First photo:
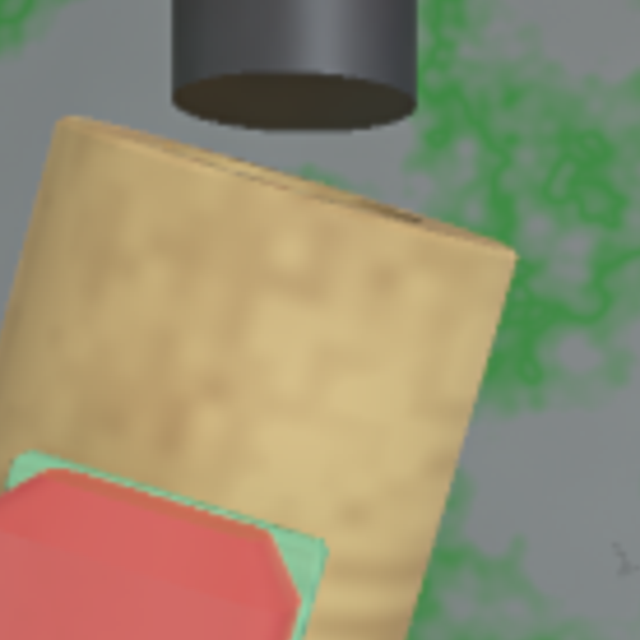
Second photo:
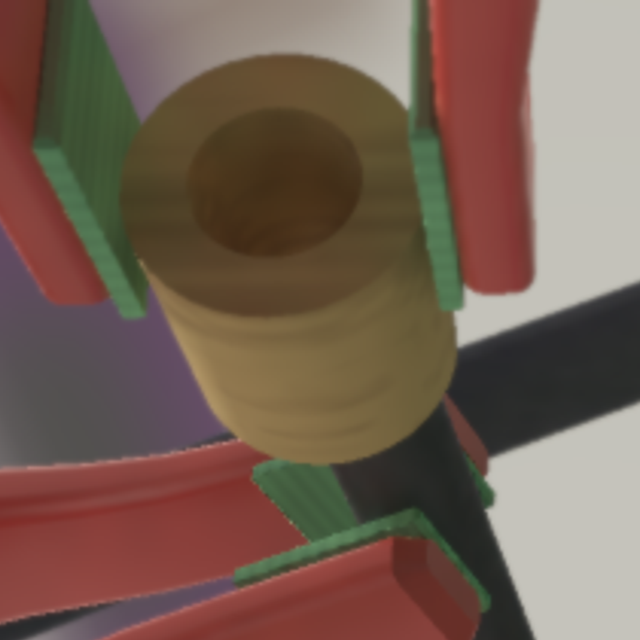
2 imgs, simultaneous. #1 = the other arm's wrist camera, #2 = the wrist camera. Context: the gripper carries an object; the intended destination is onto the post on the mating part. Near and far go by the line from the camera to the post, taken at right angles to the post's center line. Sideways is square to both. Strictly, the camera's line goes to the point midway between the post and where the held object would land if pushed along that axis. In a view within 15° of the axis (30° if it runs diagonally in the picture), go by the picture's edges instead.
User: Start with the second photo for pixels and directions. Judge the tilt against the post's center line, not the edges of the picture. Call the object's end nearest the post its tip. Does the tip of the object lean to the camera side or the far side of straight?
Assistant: It leans to the far side, by 21°.

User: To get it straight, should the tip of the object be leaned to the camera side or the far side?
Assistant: Lean it 21° to the camera side.

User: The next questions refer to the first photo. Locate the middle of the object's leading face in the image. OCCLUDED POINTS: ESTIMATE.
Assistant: (293, 183)

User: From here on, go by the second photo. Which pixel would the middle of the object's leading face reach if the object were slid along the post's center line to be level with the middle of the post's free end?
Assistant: (344, 386)

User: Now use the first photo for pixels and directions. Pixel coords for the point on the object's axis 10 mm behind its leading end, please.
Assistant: (229, 414)

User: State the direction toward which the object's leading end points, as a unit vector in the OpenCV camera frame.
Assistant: [0.29, -0.95, -0.12]

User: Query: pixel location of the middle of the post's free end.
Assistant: (295, 103)

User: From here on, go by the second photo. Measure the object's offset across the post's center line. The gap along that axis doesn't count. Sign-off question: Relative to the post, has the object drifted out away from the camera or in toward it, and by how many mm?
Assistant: Out away from the camera, 1 mm

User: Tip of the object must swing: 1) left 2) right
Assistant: 2

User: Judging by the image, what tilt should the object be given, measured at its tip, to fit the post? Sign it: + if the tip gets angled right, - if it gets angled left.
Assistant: 4°

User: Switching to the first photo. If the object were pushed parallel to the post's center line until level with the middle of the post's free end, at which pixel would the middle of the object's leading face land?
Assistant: (293, 93)

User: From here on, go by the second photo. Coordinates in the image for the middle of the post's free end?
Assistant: (365, 385)

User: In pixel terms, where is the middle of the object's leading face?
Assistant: (327, 348)

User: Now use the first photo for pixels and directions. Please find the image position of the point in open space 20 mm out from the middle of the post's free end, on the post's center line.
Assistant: (296, 577)

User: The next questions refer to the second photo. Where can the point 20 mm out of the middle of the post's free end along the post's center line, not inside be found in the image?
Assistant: (266, 157)
